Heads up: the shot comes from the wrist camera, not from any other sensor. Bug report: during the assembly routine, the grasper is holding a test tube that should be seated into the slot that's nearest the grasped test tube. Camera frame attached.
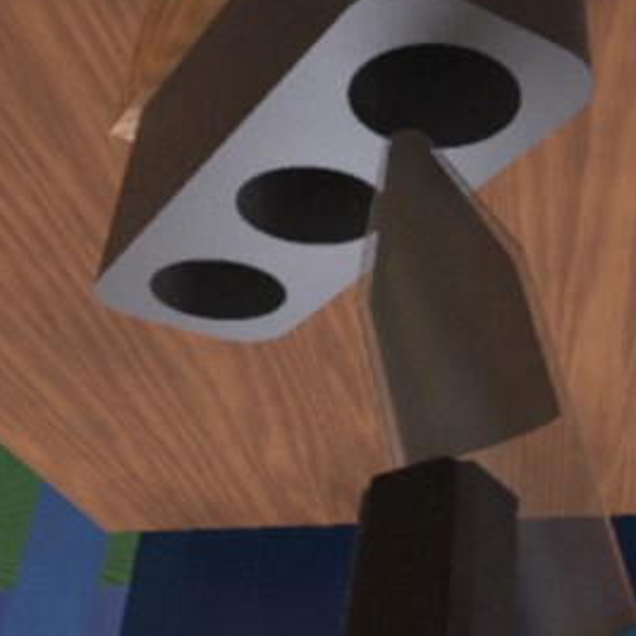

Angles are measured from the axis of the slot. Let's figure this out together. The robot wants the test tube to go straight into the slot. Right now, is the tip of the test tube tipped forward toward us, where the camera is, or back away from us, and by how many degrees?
Forward toward us, 10.3 degrees.
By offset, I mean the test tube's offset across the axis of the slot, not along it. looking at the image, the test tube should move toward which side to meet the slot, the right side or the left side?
the right side
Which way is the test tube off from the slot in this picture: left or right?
left
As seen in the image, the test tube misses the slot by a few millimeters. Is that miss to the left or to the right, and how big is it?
To the left, 3.6 mm
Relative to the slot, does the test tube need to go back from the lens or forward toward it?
Forward toward the lens, 5.7 mm.
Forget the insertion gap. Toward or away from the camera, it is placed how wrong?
Too far away from the camera
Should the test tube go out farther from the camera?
No
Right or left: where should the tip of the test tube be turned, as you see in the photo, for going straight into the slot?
right
